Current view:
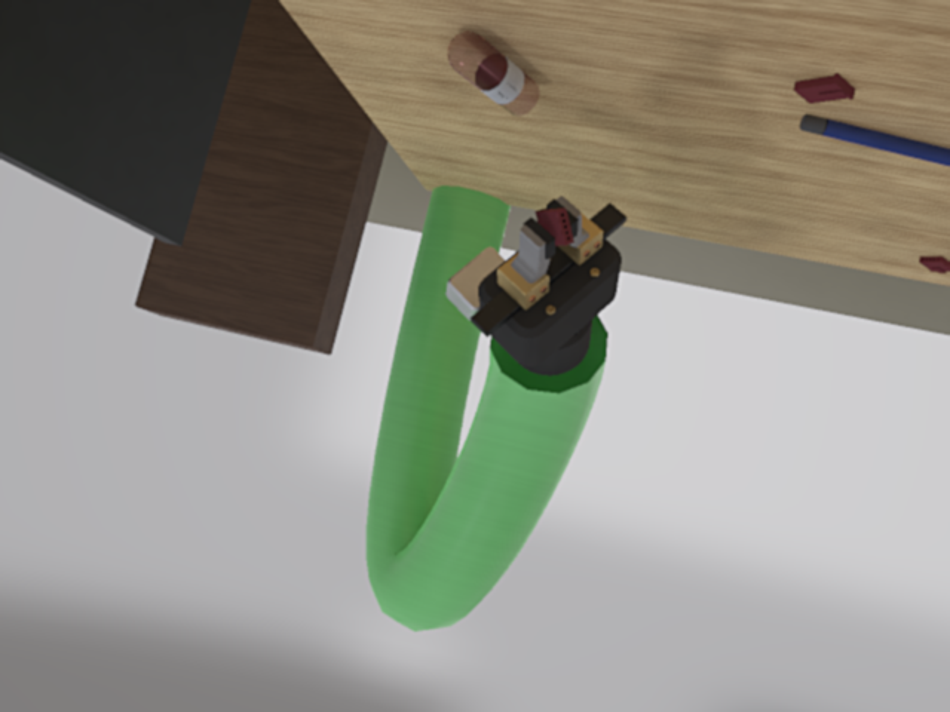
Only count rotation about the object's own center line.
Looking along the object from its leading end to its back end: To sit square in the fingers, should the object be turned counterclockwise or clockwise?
counterclockwise

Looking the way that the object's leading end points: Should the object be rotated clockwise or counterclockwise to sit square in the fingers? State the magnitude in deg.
20° clockwise

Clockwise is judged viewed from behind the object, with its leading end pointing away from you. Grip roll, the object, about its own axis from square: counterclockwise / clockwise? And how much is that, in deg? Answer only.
20° counterclockwise
